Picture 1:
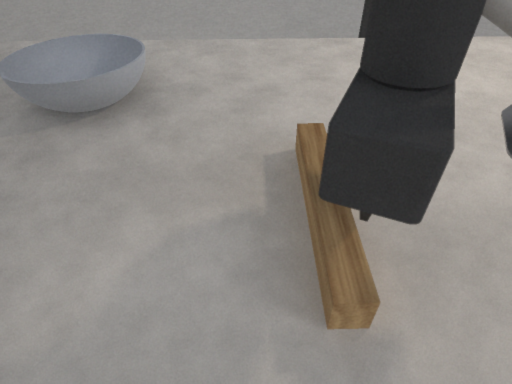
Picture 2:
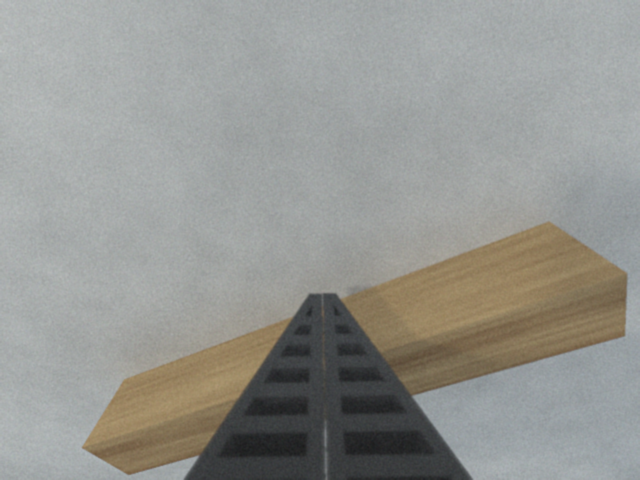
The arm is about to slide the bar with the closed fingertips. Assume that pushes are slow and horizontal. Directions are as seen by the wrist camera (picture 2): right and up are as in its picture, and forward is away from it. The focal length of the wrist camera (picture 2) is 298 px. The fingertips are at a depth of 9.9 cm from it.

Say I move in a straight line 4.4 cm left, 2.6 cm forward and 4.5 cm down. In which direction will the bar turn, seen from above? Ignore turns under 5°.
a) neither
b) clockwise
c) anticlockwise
c
